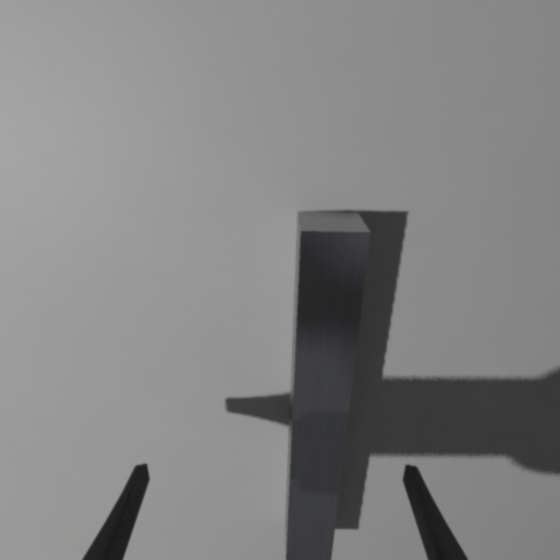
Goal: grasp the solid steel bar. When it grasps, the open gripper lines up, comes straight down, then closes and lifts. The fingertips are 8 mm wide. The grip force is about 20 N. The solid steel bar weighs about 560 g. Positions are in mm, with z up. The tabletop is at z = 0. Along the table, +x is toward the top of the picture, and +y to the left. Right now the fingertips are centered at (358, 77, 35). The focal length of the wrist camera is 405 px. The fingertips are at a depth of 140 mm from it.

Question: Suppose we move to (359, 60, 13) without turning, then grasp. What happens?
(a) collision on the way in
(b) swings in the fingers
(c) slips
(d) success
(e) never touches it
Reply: d
